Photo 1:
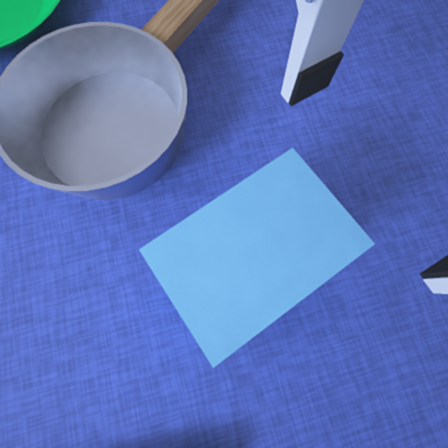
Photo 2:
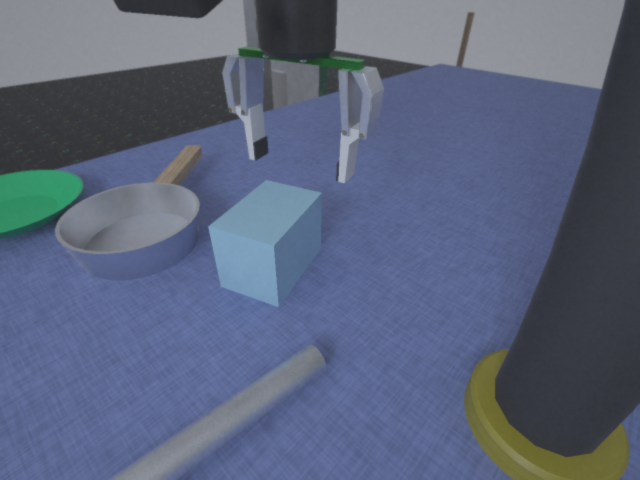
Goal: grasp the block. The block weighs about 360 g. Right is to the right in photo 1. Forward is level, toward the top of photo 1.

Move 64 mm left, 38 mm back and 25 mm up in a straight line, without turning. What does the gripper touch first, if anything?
Nothing
